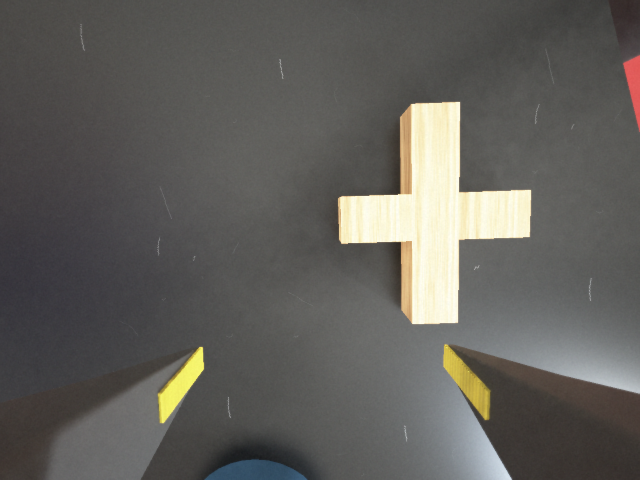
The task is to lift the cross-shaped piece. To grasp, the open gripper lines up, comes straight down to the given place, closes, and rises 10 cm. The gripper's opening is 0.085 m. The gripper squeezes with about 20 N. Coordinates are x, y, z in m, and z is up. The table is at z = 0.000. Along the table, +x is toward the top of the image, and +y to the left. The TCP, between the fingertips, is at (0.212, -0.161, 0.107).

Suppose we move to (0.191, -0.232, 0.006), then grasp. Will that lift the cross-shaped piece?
Yes
